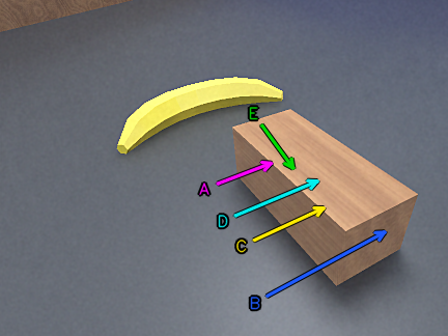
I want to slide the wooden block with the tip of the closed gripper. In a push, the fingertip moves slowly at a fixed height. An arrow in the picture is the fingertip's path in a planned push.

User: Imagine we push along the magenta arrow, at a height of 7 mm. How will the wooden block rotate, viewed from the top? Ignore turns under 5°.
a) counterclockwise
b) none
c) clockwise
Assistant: c
